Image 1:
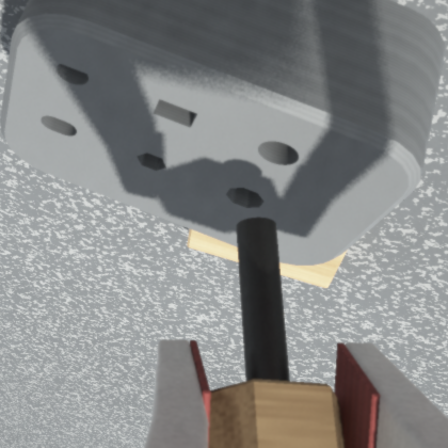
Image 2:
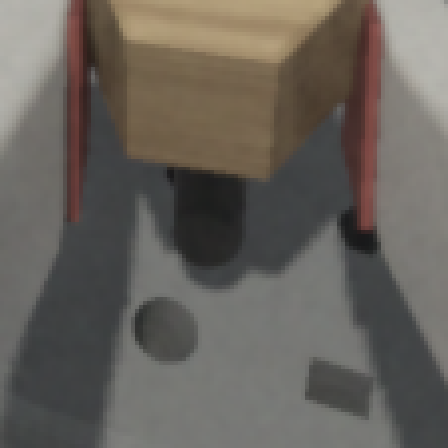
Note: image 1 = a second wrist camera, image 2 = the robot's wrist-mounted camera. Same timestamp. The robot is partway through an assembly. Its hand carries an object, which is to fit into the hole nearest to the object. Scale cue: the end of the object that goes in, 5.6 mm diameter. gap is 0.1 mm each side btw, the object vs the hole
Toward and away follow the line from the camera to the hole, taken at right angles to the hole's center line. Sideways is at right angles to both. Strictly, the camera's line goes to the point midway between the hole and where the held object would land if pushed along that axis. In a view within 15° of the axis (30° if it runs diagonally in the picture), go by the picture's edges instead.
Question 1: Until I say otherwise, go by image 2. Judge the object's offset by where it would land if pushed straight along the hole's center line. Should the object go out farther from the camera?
No
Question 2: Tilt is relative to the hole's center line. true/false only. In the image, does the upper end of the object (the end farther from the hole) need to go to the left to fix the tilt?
false
